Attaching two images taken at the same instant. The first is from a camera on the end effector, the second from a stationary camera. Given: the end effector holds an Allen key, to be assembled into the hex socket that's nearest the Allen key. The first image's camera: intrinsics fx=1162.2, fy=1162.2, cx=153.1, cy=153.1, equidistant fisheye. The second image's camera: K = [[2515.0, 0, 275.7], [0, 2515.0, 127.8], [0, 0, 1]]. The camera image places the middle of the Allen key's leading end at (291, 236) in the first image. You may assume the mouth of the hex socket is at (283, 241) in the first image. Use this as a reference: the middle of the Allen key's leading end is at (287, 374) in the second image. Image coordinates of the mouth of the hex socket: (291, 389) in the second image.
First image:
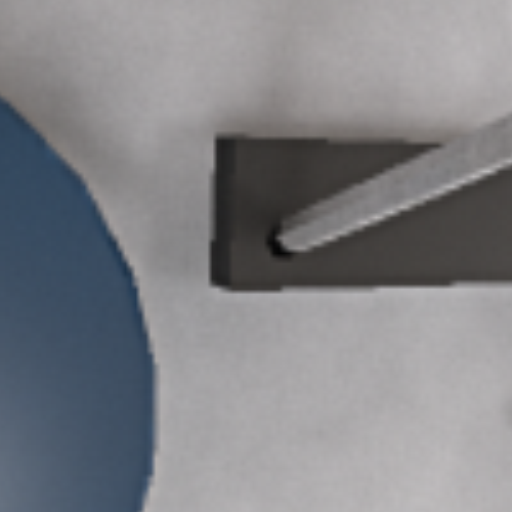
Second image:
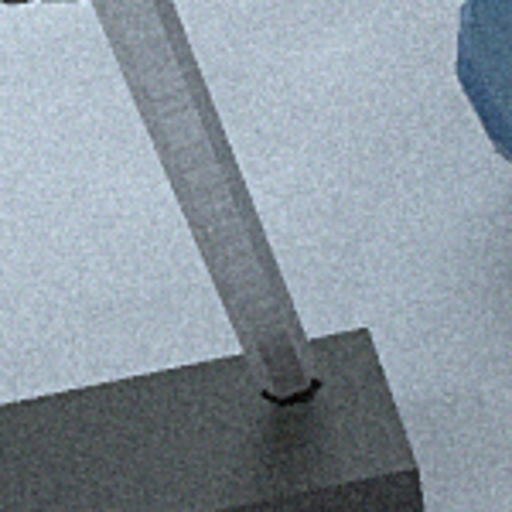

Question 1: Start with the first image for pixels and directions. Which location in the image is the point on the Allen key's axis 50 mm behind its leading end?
(491, 147)
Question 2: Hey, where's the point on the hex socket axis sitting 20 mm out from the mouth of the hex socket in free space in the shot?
(336, 255)
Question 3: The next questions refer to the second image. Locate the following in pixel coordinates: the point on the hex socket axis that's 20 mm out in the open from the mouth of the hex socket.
(262, 221)
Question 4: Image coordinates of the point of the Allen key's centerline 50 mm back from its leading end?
(153, 52)
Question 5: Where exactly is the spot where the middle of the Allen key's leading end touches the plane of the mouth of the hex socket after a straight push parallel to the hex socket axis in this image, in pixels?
(291, 396)
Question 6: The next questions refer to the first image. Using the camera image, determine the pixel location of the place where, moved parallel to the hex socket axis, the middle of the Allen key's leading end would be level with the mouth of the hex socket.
(285, 234)
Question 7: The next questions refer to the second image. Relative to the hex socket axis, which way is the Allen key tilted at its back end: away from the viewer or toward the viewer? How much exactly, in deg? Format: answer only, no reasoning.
toward, 20.3 deg
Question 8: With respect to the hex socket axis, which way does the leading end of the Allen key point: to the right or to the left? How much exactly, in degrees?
right, 7.7 deg
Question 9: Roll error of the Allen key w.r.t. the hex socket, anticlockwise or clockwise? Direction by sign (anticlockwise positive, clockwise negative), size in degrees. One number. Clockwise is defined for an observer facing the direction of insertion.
3.9
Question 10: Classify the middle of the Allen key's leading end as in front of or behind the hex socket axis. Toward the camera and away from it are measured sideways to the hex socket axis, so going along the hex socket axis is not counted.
in front
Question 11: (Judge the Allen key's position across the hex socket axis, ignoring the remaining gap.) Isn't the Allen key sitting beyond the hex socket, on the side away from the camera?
No
